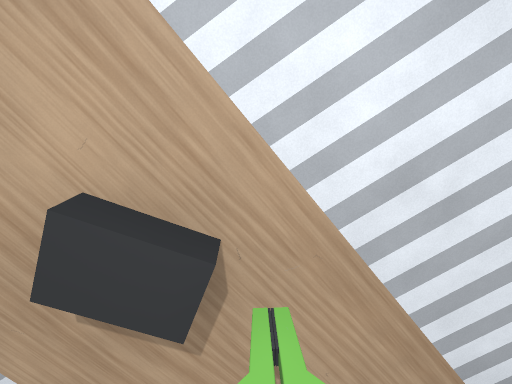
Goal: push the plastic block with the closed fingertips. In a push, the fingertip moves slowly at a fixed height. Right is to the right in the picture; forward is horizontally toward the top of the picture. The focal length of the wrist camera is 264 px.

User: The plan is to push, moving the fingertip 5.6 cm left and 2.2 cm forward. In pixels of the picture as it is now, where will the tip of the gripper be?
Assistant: (150, 278)

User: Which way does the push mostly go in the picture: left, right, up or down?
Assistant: left

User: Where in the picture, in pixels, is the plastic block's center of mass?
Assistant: (132, 268)

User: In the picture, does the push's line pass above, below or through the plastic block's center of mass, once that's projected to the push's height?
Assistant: Through it

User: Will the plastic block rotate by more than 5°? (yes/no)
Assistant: no

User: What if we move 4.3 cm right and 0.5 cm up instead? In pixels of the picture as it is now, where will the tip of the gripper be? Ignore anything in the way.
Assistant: (362, 321)
